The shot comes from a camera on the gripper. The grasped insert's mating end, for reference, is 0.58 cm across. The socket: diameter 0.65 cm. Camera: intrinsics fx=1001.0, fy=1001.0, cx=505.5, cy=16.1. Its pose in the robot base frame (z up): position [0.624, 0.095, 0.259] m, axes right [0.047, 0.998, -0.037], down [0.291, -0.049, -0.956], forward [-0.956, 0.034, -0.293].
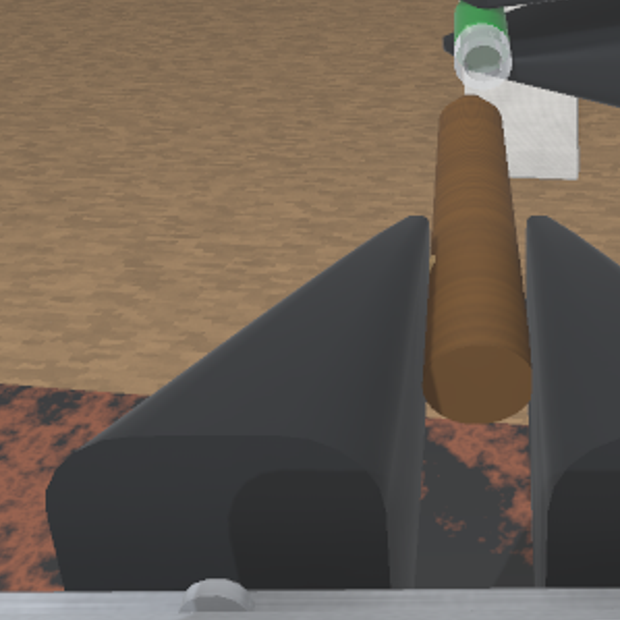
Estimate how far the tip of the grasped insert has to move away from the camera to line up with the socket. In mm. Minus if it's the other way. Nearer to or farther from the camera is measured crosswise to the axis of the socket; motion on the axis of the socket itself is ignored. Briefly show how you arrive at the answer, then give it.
Leading end at (470, 109), socket at (483, 63)
Gap along the axis ≈ 2.5 mm
Pushed straight in, it lands at (469, 102)
Its miss has a component of 38.4 px away from the camera
Scale that way ≈ 5.46 px/mm
Offset = 38.4 / 5.46 = 7.0 mm
So: -7.0
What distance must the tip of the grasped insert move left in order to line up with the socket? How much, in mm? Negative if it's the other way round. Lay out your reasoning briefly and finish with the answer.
Leading end at (470, 109), socket at (483, 63)
Gap along the axis ≈ 2.5 mm
Pushed straight in, it lands at (469, 102)
Its miss has a component of 15.3 px left
Scale that way ≈ 5.96 px/mm
Offset = 15.3 / 5.96 = 2.6 mm
So: -2.6
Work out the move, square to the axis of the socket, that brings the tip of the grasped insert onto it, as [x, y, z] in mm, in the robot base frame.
[0.4, 2.5, 7.0]
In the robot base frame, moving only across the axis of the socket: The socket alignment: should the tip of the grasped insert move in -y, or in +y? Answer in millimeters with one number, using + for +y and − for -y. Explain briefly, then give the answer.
Move right ≈ 2.6 mm, along [0.00, 1.00, 0.00]
Move away from the camera ≈ -7.0 mm, along [-0.05, 0.00, -1.00]
y: 2.6 × 1.0 + -7.0 × 0.0 = 2.6 mm
So: 2.6
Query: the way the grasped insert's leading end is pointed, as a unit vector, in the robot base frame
[-1.00, 0.00, 0.05]
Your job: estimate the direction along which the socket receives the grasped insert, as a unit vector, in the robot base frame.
[-1.00, 0.00, 0.05]
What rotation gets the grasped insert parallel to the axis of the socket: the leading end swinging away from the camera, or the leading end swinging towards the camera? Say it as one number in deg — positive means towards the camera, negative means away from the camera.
0
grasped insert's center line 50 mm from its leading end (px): (475, 287)
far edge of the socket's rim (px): (484, 81)
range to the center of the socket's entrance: 16.7 cm
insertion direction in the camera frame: [-0.05, -0.34, 0.94]
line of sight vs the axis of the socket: 23°
